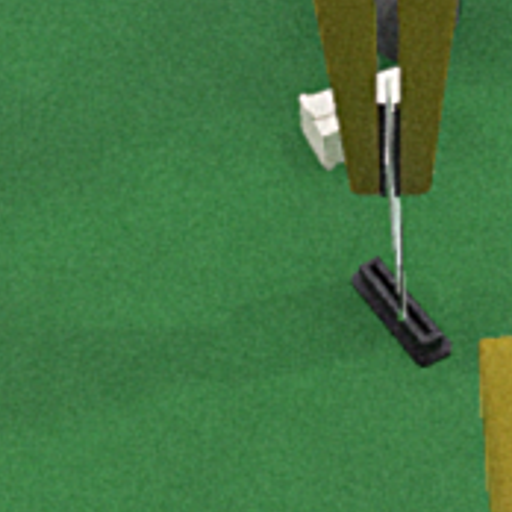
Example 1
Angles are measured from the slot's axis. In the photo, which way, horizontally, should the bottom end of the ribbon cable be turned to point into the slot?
Left
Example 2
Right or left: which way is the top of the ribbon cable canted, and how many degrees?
Left, 2 degrees
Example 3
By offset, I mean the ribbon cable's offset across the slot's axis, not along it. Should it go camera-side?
Yes.
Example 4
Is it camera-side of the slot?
No.
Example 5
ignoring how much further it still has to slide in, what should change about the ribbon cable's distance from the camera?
make it closer
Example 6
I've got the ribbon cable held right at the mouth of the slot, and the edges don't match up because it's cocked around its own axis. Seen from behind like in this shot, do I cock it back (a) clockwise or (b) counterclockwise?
b
